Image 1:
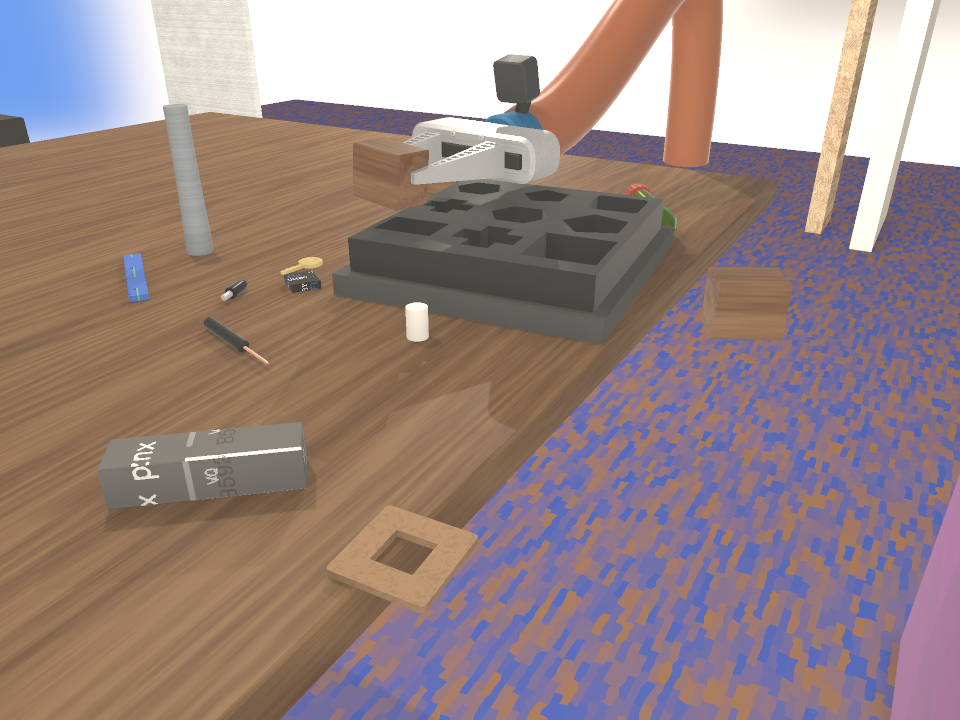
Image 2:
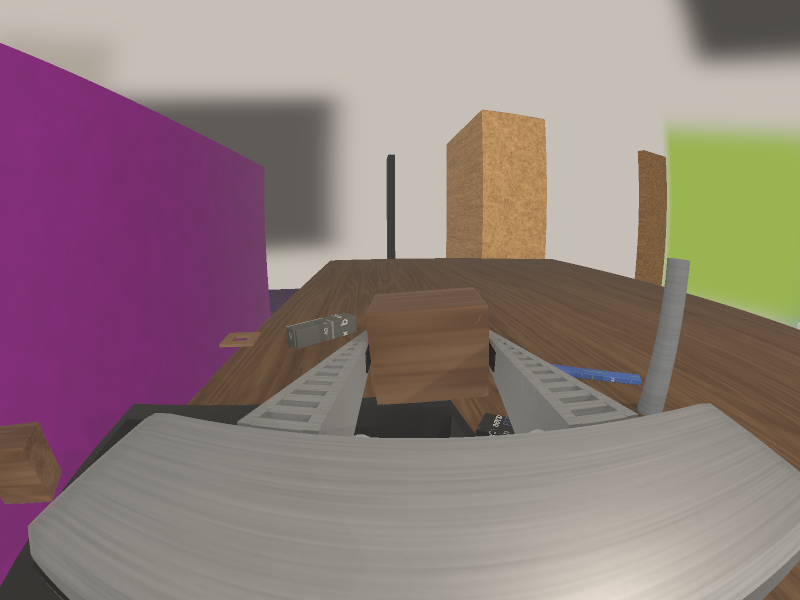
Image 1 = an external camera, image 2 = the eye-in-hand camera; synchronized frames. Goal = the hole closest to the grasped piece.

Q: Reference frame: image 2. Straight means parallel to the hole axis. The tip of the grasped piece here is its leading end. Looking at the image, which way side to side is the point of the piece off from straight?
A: Right
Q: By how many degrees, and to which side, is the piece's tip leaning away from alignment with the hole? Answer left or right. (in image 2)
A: 4 degrees, right
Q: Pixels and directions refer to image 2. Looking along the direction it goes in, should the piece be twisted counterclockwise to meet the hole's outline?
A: Yes.
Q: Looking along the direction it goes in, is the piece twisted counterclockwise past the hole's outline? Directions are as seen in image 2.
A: No.
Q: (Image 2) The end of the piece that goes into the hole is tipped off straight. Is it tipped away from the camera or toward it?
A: away
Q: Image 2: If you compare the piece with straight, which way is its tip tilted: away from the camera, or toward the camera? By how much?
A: Away from the camera, 2 degrees
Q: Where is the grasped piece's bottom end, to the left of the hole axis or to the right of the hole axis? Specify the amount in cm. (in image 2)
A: 0.86 cm right
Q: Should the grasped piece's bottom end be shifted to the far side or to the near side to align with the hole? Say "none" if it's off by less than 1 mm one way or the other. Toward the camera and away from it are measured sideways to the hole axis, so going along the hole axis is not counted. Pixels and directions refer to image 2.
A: near side
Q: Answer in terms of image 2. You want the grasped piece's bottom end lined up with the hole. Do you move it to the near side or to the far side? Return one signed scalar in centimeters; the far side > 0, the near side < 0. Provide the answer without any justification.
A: -1.67
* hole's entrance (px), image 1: (411, 225)
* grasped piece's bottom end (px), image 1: (389, 199)
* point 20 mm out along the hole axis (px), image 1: (411, 203)
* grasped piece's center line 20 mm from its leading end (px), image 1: (390, 176)
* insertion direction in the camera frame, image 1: [0.00, 0.89, 0.45]
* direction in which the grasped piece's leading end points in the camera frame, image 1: [-0.08, 0.88, 0.48]
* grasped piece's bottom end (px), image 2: (431, 384)
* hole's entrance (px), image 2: (413, 442)
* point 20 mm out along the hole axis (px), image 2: (413, 408)
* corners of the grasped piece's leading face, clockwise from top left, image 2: (385, 372), (474, 365), (486, 396), (379, 404)
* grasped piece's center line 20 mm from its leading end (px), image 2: (428, 348)
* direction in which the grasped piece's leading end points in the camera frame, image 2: [0.08, 0.97, 0.25]
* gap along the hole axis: 2.50 cm
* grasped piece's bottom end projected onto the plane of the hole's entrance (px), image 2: (430, 424)
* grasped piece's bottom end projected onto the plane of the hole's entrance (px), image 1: (391, 228)
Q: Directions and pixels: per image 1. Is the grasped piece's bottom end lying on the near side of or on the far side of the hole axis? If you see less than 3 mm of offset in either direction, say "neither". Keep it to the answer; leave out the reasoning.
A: near side
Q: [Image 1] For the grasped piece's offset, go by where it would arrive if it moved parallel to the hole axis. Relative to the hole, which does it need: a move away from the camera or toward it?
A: away
